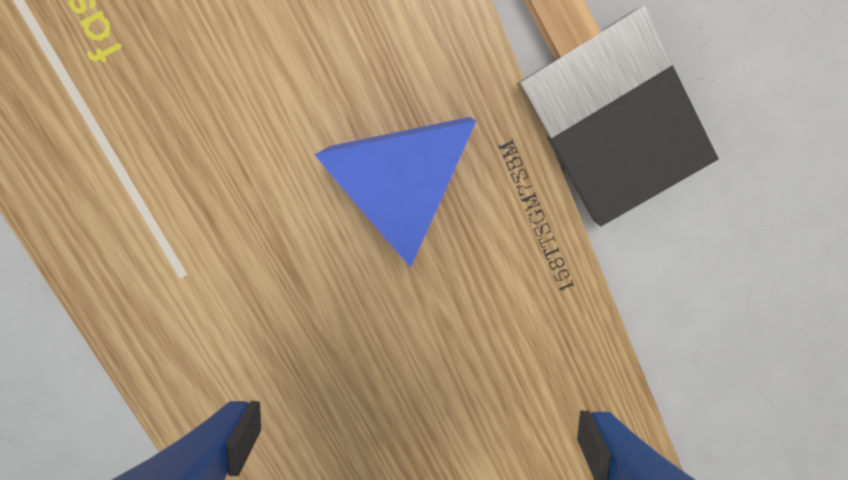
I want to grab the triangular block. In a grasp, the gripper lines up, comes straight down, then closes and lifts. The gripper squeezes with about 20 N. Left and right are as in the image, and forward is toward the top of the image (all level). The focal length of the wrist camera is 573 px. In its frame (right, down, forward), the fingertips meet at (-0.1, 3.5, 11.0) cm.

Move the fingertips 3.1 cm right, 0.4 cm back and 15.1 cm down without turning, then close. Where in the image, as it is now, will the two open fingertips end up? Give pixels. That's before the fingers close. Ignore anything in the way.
(427, 238) and (562, 242)

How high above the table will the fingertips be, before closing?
0.5 cm

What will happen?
A finger hits the triangular block on the way in.
